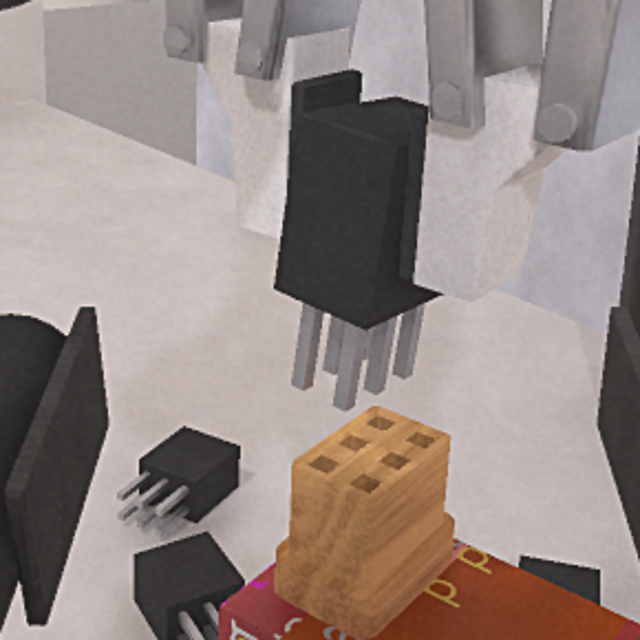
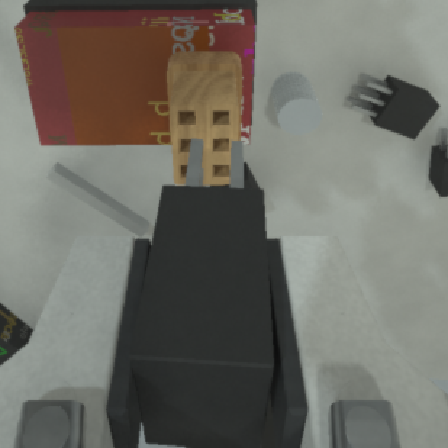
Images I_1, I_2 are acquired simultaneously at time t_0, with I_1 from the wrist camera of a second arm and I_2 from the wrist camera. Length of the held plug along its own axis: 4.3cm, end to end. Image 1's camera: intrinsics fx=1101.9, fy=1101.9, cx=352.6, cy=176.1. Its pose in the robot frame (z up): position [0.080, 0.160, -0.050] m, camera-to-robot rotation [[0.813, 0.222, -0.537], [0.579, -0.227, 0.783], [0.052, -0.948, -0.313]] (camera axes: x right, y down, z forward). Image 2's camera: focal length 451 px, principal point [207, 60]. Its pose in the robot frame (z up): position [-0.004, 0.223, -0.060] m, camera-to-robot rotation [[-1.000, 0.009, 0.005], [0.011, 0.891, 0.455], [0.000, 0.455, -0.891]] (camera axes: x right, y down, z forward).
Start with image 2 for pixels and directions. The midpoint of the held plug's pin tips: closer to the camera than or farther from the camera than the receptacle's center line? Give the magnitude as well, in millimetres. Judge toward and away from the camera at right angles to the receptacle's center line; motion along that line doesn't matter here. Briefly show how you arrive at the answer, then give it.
Image 2: tip at [216, 172], receptacle at [204, 146]
Image 1: tip at [353, 380], receptacle at [373, 449]
Let g be the gap along the axis, d the offset away from image 2's camera, and s the offset to the right in image 2
s ≈ 2.7 mm
In image 2 it looks 5.4 mm out along the axis: 0.61 g + 0.79 d - 0.02 s = 5.4
In image 1 it looks 10.3 mm out along the axis: 0.85 g + 0.45 d + 0.28 s = 10.3
Solving: g = 12.8 mm, d = -3.0 mm
So: 3.0 mm closer

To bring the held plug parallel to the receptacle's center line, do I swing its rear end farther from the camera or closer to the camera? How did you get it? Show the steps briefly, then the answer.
If it were straight, the held plug would be seen about 41° from end-on
It's seen about 45° from end-on
Its rear end leans 45 - 41 = 4° farther from the camera, so its tip points closer to the camera
So: closer

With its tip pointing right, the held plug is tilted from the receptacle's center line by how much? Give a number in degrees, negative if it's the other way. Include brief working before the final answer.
Tip at [216, 172]
30 mm back along its center line: [207, 314]
If it were straight, that would be at [220, 305]
The difference has a component of 12.6 px left
At about 6.5 px/mm, that's 12.6 / 6.5 = 1.9 mm
Its rear end leans asin(1.9 / 30) = 4° that way, so its tip points right
So: 4

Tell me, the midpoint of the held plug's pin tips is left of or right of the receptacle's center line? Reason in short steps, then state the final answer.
Tip at [216, 172], receptacle at [204, 146]
Gap along the axis ≈ 12.9 mm
Pushed straight in, it lands at [215, 135]
Its miss has a component of 11.1 px right
Scale that way ≈ 4.19 px/mm
Offset = 11.1 / 4.19 = 2.6 mm
So: right

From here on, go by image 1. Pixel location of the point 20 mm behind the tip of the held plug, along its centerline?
[372, 261]

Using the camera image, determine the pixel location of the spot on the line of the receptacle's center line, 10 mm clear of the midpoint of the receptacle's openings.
[377, 394]

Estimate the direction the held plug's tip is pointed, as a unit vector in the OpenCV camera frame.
[-0.15, 0.95, 0.29]

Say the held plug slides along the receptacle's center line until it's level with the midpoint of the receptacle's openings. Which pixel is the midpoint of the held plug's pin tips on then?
[349, 451]
